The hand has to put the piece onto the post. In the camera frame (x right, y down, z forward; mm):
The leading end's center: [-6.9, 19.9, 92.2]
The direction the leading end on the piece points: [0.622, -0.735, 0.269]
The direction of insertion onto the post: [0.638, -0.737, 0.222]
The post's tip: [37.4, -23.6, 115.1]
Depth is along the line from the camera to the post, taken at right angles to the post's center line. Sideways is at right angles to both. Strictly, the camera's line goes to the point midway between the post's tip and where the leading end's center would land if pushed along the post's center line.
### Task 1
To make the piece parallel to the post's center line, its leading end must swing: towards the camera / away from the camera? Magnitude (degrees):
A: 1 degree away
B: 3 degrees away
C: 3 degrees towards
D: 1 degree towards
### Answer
C
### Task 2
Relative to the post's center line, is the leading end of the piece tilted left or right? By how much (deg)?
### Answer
1 degree left
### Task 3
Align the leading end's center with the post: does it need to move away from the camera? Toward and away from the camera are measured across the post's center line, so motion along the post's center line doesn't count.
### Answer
Yes
